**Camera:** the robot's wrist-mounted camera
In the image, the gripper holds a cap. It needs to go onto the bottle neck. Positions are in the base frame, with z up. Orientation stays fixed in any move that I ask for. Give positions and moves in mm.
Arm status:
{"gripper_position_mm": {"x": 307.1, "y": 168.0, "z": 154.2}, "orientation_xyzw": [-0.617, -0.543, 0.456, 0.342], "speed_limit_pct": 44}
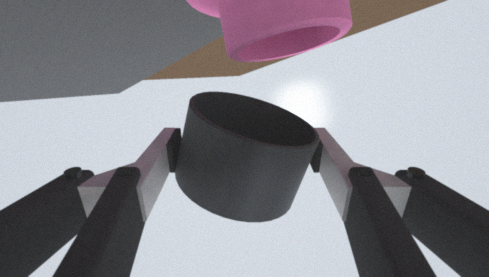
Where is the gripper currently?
{"x": 307.1, "y": 168.0, "z": 154.2}

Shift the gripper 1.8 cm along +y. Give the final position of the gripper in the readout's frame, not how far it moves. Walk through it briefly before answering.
Now at {"x": 307.1, "y": 168.0, "z": 154.2}
Move by {"x": 0.0, "y": 18.0, "z": 0.0}
x: 307.1 + 0.0 = 307.1
y: 168.0 + 18.0 = 186.0
z: 154.2 + 0.0 = 154.2
So: {"x": 307.1, "y": 186.0, "z": 154.2}
